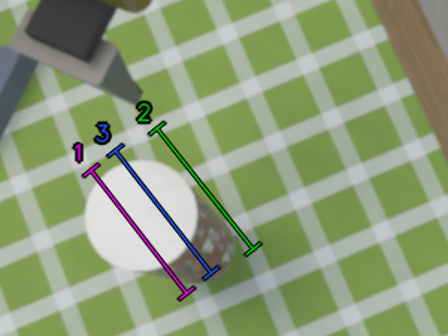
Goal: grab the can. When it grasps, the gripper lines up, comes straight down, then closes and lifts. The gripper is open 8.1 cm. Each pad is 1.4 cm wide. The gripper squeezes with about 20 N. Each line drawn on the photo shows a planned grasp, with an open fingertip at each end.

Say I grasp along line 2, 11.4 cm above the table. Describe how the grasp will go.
A finger catches its edge, and pushes it aside.
